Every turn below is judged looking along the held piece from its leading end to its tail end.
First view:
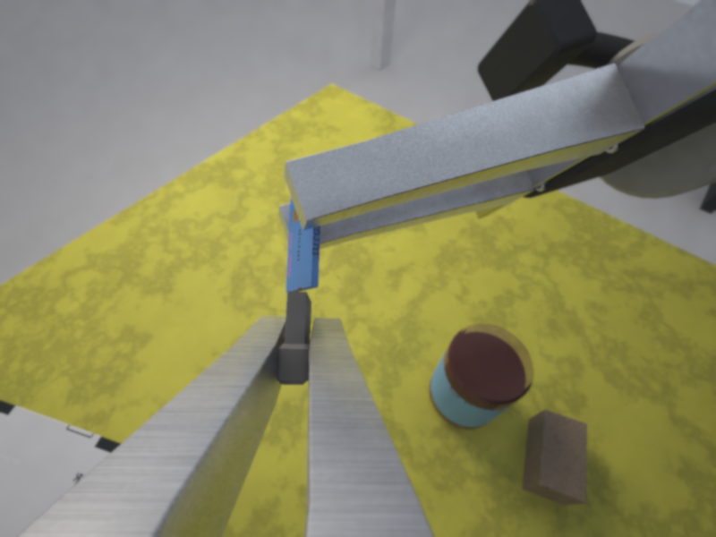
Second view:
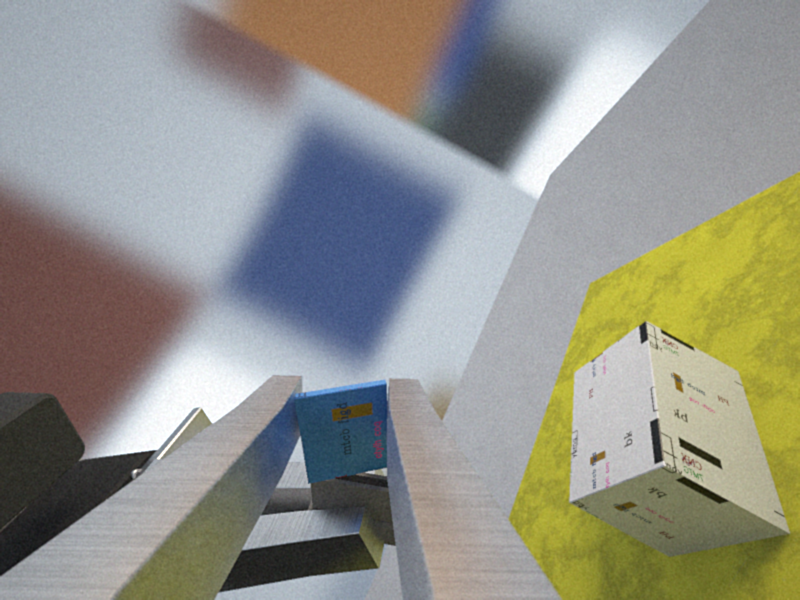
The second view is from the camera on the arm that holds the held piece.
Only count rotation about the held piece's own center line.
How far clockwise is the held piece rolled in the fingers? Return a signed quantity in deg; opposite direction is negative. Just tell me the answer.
13
